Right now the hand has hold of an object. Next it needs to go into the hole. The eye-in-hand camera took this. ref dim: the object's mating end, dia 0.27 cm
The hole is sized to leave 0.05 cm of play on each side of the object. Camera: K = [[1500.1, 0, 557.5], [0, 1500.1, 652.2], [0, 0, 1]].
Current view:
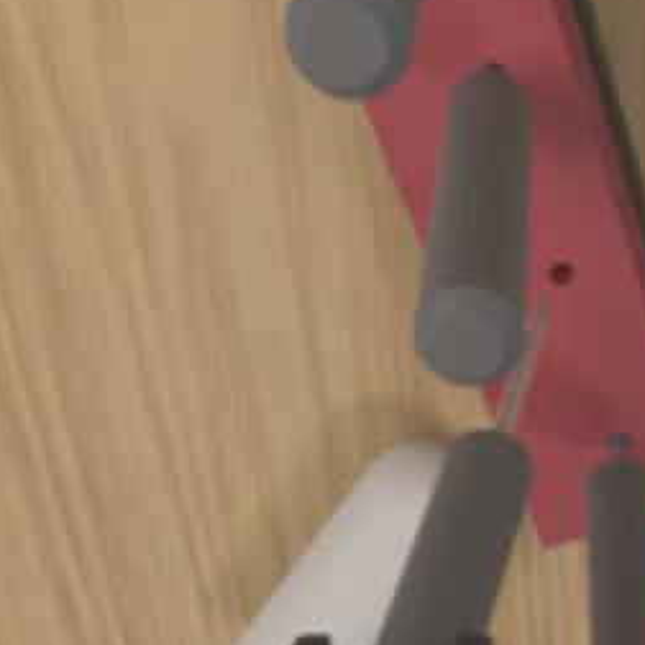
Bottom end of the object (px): [547, 295]
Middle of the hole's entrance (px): [561, 273]
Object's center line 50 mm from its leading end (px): [468, 530]
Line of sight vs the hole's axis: 27 deg
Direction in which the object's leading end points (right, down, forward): [0.18, -0.70, 0.69]
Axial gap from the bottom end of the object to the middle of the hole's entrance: 11.6 mm
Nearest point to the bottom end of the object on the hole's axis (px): [561, 312]
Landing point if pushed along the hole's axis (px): [548, 256]
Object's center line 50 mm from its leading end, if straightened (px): [545, 507]
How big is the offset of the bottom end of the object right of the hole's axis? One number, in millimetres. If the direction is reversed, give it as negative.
-1.9
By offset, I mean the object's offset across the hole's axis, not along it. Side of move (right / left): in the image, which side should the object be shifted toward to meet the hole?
Right
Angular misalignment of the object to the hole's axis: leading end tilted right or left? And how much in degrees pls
Right, 10 deg
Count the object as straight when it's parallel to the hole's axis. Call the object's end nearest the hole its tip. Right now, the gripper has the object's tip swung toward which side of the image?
Right
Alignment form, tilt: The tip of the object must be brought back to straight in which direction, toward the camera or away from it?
The tip must be brought back 5° away from the camera.
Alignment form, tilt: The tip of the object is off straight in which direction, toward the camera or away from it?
The tip is off straight by 5° toward the camera.
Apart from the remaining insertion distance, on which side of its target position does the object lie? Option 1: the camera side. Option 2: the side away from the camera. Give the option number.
1
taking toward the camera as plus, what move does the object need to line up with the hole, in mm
-2.6 mm
